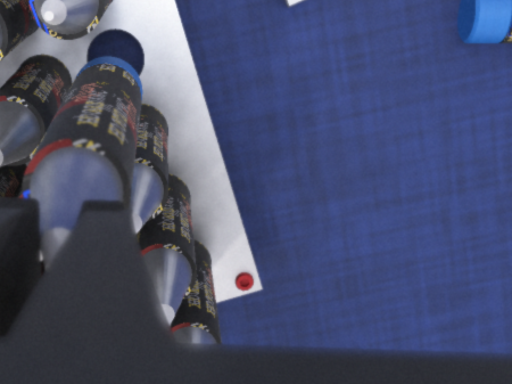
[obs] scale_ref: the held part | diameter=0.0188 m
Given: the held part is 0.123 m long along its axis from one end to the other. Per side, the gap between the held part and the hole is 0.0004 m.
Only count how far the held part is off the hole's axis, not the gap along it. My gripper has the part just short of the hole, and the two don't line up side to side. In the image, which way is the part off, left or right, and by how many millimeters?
Right, 1.0 mm

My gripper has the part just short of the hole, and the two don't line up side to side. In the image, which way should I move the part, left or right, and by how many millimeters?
Left, 1.0 mm

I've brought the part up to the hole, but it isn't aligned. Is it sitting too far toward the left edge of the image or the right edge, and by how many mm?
The right edge, 1.0 mm
